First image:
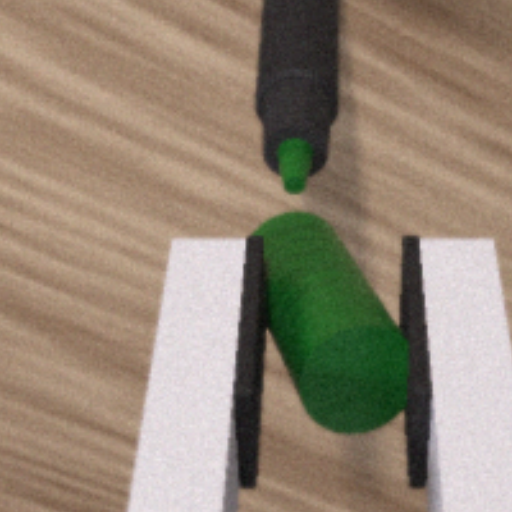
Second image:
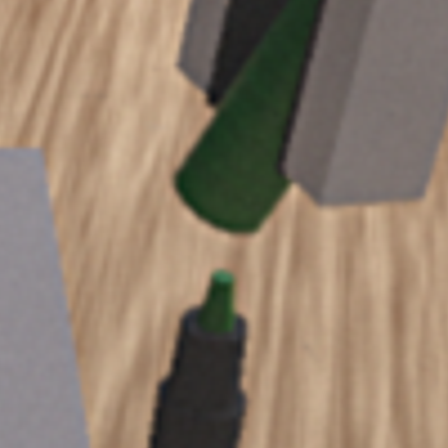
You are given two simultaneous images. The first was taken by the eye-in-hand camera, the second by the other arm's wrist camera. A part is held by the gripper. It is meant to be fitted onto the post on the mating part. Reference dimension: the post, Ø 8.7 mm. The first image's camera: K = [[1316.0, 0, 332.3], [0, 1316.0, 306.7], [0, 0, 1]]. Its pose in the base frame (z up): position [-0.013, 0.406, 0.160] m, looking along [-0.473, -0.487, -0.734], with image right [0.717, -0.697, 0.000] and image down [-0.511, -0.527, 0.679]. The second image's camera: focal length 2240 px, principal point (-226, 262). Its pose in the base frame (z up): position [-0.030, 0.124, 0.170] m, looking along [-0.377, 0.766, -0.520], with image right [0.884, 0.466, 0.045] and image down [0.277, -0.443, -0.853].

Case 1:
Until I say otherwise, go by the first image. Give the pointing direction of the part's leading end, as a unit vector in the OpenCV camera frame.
[-0.24, -0.43, 0.87]
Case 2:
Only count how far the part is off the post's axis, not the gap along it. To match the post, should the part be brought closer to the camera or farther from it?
Closer
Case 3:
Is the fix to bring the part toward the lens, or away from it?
Toward the lens, 2 mm.
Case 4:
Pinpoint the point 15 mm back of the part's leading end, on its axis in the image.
(324, 316)
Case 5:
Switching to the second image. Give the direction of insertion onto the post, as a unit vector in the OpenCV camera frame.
[-0.05, 0.85, 0.52]
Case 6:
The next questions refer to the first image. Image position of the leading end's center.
(292, 258)
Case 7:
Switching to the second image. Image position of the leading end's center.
(216, 201)
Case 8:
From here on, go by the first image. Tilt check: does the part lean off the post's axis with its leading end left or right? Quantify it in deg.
13 degrees left
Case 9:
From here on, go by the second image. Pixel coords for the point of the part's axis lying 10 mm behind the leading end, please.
(262, 135)
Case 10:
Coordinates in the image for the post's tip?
(223, 275)
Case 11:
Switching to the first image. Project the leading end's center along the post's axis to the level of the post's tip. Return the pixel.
(294, 202)
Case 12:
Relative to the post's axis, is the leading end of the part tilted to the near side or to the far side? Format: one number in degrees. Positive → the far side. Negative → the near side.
17
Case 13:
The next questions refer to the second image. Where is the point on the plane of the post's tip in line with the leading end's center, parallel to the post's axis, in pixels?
(203, 278)
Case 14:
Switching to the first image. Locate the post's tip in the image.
(294, 186)
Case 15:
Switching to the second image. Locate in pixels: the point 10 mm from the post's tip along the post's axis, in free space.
(236, 199)
